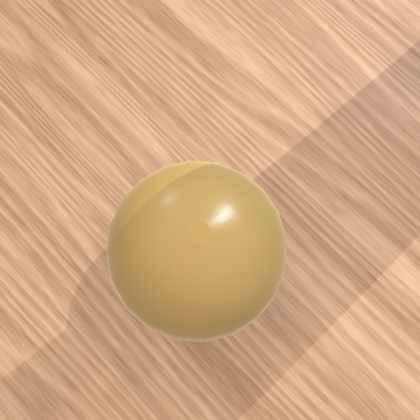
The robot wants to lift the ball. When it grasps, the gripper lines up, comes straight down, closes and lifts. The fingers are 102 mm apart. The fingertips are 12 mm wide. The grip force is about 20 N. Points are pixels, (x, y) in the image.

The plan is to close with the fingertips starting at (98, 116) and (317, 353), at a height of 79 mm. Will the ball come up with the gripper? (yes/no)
no
